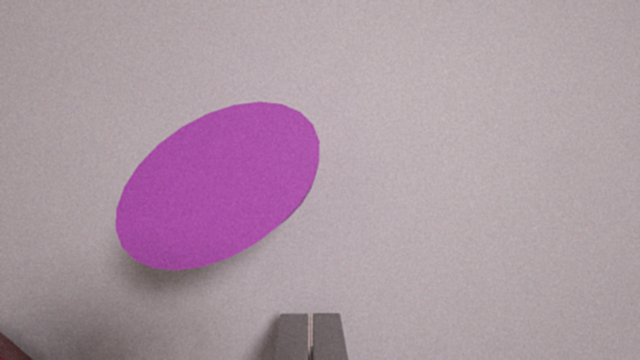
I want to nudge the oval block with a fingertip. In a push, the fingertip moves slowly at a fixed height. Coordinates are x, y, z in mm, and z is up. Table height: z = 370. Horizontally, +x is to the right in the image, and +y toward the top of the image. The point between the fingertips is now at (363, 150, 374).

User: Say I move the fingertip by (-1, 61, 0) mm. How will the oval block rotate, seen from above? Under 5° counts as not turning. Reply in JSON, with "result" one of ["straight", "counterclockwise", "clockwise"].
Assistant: {"result": "counterclockwise"}
